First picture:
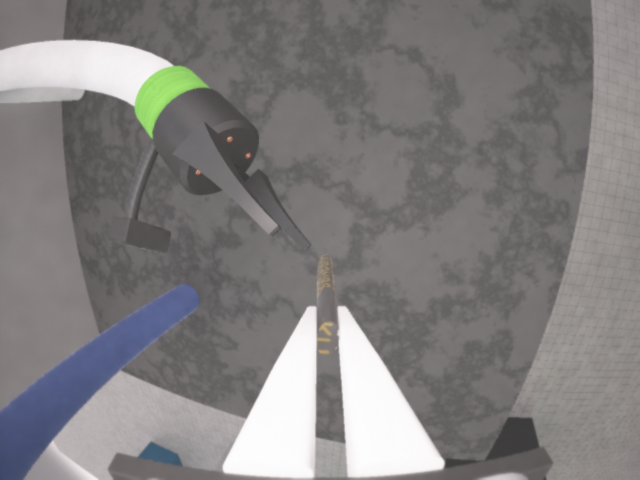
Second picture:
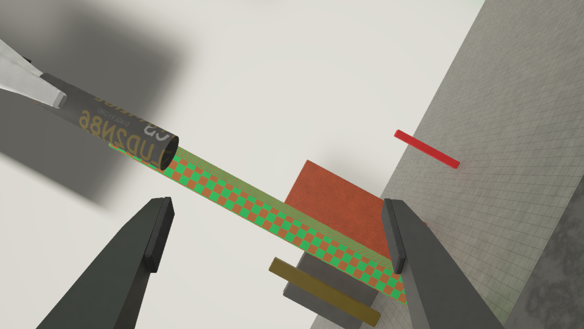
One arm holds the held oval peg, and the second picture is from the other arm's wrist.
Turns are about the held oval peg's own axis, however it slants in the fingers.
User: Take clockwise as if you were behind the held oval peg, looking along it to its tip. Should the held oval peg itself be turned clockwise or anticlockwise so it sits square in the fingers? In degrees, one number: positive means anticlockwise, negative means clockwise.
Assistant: +6
